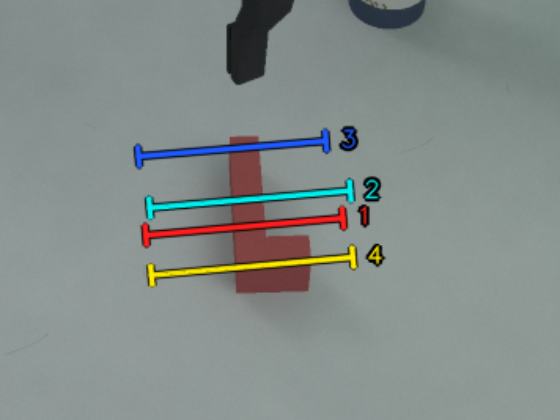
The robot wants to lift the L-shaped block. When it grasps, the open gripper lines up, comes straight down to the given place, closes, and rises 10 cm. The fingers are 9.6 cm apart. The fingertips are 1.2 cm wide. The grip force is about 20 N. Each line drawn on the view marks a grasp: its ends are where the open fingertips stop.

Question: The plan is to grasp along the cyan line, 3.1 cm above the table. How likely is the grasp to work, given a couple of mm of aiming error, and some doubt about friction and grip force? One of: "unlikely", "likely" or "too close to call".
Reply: unlikely
